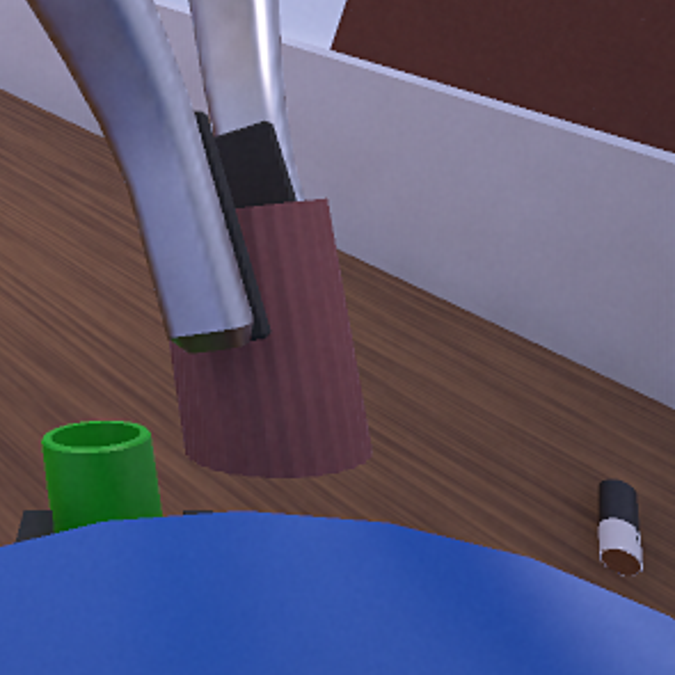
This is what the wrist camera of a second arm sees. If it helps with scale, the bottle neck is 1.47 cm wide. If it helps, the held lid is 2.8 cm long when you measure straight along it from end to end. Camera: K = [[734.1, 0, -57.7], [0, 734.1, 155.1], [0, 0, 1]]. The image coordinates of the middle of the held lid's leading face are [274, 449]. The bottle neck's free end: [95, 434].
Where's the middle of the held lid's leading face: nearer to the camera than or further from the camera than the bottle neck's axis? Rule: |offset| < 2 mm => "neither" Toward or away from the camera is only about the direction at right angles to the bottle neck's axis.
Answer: Nearer
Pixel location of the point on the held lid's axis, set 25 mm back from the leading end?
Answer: [239, 232]
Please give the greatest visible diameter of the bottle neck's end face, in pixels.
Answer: 109 px
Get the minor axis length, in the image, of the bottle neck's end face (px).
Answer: 29 px
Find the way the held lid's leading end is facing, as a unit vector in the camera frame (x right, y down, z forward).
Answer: [0.11, 0.99, -0.12]
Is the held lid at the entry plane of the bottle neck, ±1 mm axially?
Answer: Yes
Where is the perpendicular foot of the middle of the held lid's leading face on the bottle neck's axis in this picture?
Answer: [95, 433]
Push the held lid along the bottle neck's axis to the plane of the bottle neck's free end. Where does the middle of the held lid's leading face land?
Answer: [274, 451]
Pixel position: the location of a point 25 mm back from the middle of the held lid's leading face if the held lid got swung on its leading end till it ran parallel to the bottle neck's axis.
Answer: [239, 232]
